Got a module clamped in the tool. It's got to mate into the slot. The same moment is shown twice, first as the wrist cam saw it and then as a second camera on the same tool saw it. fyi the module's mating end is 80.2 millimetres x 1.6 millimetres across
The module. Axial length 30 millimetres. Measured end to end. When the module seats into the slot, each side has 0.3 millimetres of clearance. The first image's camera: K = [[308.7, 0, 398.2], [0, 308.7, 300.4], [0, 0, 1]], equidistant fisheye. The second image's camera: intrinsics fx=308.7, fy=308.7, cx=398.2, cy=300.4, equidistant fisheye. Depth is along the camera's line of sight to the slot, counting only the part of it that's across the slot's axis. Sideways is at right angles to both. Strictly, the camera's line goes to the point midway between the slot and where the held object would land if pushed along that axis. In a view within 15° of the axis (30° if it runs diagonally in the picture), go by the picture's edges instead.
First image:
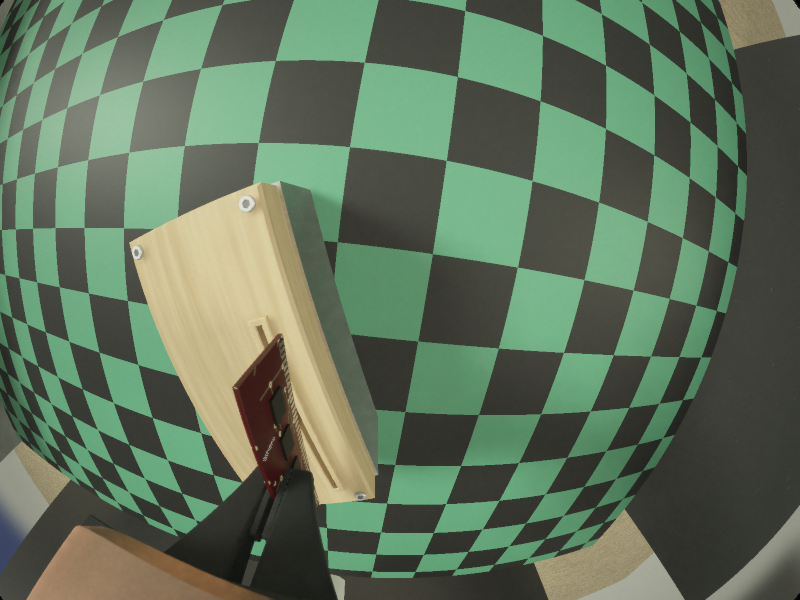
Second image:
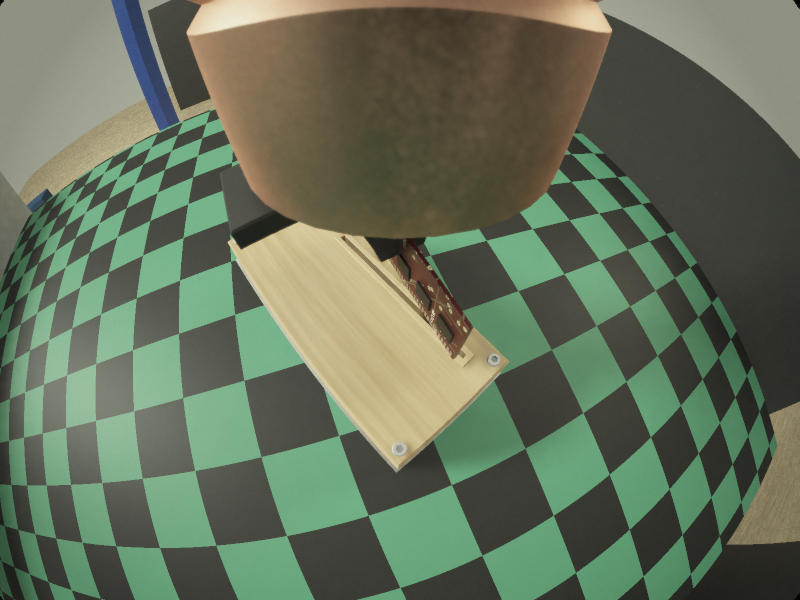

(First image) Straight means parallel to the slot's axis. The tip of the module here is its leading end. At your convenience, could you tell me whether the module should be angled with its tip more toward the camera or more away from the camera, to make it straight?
Away
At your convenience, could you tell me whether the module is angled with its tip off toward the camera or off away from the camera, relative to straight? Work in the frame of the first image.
Toward
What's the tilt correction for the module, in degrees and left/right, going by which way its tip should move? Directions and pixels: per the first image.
3° left
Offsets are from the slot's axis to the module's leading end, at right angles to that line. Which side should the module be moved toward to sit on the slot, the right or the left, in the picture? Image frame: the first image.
left
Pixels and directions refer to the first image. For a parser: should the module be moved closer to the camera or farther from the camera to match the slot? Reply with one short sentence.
It should be moved farther from the camera.
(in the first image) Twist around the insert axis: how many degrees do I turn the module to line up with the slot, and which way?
13°, counterclockwise
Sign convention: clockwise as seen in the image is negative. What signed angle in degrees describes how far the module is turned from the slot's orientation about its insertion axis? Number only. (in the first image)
-13
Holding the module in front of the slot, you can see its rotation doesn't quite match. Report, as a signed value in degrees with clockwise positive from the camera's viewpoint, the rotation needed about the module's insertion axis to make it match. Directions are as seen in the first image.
-13 degrees
